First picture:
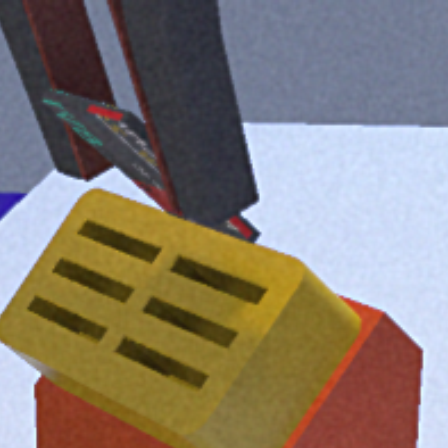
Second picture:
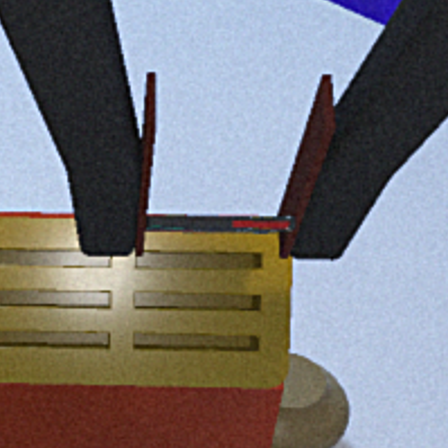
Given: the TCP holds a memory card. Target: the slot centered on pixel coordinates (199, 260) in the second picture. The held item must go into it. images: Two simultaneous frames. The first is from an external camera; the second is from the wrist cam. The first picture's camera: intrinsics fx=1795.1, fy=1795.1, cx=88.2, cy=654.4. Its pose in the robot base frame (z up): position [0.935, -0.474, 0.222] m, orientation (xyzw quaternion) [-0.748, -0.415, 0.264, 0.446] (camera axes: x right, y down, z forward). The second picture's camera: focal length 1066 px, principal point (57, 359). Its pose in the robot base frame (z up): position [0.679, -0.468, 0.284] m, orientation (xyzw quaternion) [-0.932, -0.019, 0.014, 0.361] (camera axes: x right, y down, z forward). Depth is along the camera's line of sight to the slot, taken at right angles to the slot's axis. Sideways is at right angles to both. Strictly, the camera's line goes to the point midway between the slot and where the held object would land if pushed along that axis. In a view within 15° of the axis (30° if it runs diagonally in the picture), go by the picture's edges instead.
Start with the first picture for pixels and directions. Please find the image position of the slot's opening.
(215, 278)
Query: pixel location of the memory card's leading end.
(214, 224)
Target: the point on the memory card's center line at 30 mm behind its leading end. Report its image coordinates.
(92, 112)
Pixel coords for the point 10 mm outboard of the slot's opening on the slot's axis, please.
(178, 244)
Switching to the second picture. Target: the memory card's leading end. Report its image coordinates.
(203, 227)
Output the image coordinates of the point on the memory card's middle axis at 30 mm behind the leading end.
(220, 222)
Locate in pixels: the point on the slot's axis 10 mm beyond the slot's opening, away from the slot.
(204, 260)
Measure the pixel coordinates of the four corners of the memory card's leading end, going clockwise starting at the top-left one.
(141, 220), (266, 222), (266, 233), (140, 231)
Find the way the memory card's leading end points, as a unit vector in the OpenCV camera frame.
[0.04, -0.10, 0.99]
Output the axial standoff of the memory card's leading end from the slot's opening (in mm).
6.5 mm
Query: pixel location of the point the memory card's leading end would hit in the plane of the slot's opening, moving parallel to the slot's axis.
(200, 228)
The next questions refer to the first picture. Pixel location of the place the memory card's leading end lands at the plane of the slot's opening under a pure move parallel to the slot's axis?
(237, 246)
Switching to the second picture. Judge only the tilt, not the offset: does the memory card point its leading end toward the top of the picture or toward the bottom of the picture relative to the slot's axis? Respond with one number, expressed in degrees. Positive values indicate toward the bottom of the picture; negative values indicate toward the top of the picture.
-1
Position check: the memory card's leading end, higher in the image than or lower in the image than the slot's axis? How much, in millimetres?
higher, 6.3 mm
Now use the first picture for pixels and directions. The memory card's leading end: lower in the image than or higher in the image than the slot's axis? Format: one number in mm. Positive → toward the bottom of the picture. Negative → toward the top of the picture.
-6.1
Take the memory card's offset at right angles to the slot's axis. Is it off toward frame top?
Yes
